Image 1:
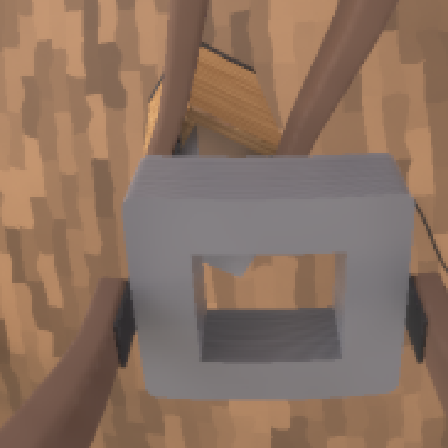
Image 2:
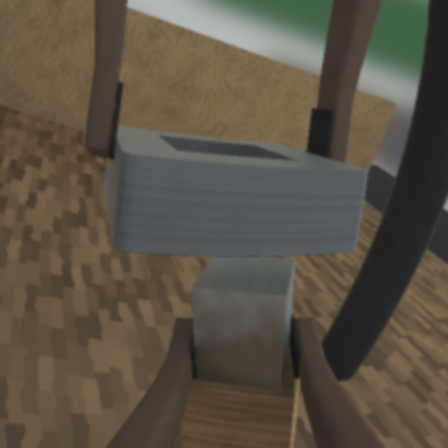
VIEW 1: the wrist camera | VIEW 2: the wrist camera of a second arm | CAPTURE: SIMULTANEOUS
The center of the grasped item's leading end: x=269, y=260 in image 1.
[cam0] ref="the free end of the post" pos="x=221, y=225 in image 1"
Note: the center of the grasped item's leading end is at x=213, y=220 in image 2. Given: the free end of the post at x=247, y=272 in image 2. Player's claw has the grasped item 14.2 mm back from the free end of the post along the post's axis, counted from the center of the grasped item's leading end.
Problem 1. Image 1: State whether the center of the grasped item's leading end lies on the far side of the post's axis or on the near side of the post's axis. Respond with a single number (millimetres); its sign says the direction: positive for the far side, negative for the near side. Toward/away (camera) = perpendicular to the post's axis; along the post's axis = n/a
1.9
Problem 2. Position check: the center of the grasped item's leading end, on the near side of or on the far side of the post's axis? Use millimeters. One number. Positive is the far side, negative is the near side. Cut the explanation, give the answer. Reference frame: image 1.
1.9
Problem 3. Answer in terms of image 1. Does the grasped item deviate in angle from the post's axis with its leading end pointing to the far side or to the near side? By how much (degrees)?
near side, 1°
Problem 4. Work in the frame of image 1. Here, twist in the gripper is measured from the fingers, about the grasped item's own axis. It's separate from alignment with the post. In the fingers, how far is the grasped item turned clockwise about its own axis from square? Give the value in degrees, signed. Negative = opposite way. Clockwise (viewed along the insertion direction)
0
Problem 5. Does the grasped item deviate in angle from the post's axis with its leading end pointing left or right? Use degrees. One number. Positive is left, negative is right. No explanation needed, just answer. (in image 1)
-7
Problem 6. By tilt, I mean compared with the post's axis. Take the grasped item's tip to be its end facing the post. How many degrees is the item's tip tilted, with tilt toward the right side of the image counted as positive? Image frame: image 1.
7°
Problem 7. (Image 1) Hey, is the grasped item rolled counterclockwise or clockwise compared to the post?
counterclockwise
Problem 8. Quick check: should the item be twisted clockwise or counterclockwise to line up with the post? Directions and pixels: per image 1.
clockwise
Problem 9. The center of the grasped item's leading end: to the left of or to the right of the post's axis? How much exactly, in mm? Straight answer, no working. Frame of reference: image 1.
right, 8.0 mm
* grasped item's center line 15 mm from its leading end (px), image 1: x=270, y=305
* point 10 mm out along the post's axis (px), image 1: x=225, y=249
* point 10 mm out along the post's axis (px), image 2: x=248, y=234
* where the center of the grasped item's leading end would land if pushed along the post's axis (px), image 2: x=213, y=275
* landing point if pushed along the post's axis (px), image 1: x=259, y=226
